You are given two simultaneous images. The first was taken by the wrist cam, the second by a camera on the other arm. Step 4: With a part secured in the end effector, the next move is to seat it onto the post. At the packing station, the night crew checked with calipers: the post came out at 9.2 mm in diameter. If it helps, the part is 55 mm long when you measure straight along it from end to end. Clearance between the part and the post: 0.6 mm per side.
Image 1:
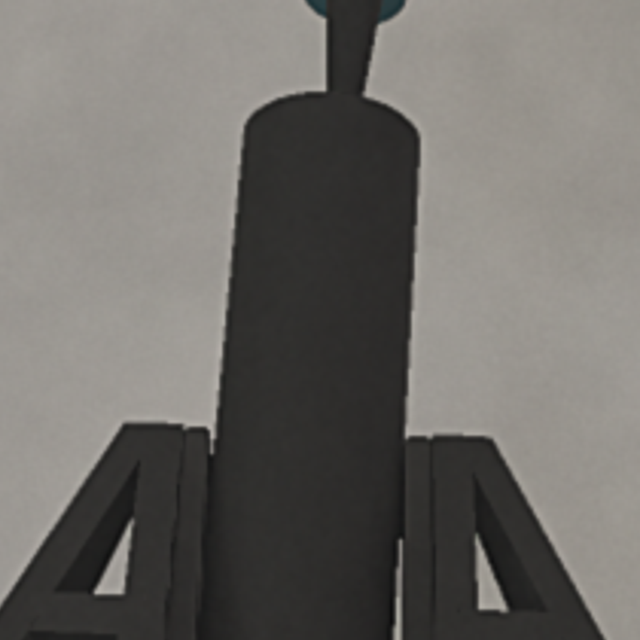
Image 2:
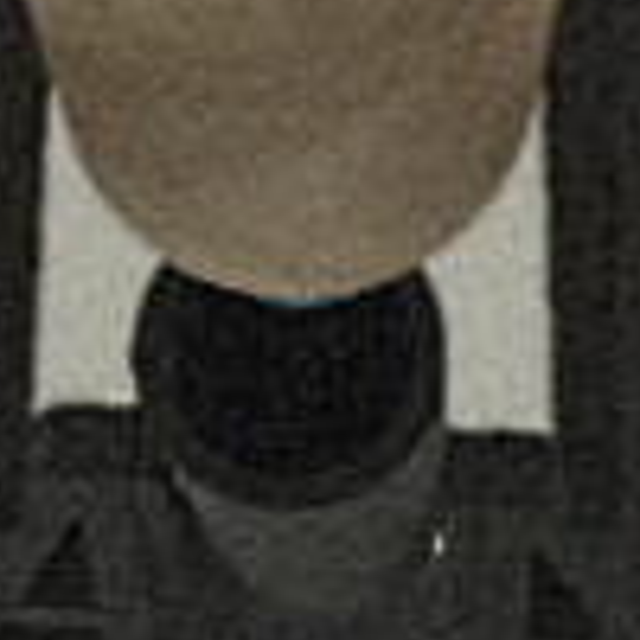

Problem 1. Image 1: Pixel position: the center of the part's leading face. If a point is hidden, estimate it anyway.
(332, 136)
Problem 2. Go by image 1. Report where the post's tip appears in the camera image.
(343, 107)
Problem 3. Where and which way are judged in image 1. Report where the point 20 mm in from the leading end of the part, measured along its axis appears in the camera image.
(313, 388)
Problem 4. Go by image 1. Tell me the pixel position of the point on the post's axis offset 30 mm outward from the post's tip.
(308, 470)
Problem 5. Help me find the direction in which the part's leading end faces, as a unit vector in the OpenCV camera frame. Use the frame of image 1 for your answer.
[0.07, -0.94, 0.33]
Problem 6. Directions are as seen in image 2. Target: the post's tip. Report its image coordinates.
(307, 268)
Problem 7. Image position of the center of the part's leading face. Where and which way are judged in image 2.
(288, 350)
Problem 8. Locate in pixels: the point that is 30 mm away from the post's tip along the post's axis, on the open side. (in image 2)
(313, 419)
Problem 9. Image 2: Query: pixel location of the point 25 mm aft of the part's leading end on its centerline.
(310, 430)
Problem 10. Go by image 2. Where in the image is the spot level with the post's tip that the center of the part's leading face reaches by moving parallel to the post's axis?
(287, 326)
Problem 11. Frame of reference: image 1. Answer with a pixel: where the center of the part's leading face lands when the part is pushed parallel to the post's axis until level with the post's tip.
(336, 88)
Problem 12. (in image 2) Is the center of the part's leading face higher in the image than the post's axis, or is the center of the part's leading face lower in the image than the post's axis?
Lower
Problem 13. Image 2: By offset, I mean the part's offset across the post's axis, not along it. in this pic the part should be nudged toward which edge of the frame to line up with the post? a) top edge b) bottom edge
a
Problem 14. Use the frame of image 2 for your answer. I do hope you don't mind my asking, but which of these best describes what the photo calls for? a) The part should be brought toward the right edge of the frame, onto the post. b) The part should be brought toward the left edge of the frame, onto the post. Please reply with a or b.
a
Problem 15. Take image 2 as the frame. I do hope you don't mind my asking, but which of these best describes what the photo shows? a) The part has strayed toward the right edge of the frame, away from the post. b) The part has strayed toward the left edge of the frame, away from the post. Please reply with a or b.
b
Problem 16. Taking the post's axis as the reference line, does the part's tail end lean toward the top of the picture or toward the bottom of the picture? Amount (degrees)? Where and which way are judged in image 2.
4° up
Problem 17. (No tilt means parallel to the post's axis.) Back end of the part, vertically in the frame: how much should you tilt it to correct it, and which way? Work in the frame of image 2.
4°, down
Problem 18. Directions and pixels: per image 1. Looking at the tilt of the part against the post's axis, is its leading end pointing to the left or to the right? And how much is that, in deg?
1° left
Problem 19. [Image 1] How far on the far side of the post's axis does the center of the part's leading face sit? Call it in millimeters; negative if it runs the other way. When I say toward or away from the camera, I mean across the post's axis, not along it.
-2.4
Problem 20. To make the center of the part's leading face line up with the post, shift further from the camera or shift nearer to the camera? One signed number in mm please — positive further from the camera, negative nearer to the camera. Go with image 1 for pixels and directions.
2.4
